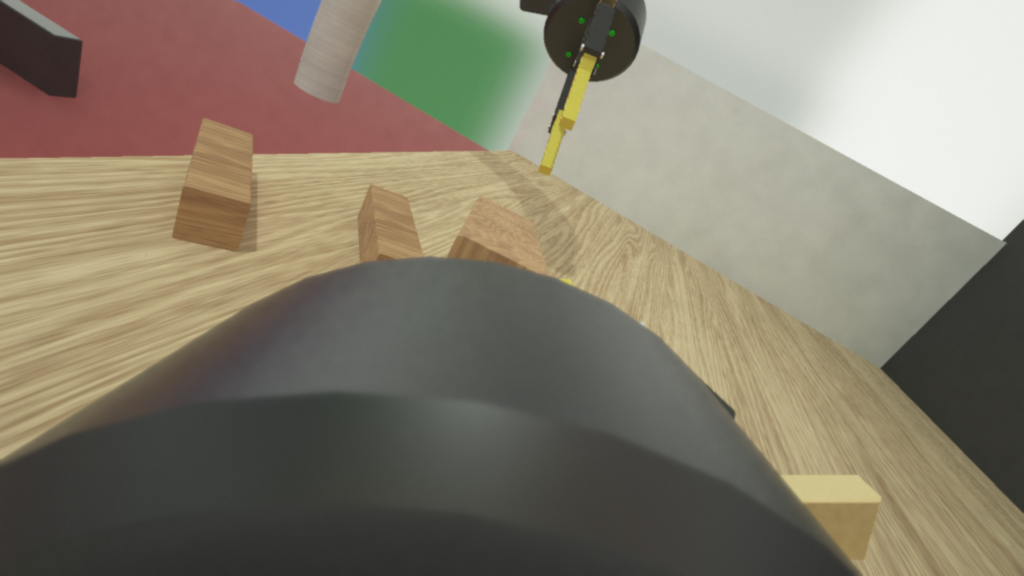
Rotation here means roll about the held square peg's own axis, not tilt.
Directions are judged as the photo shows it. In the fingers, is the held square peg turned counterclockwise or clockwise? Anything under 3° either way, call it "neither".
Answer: clockwise

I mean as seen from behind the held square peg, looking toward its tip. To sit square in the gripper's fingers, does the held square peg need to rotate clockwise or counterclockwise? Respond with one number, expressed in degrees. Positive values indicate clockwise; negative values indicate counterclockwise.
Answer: -27.4

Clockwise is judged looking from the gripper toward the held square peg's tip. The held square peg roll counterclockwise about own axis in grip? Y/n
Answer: no

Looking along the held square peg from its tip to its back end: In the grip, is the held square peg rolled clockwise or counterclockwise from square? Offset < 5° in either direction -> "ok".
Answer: counterclockwise
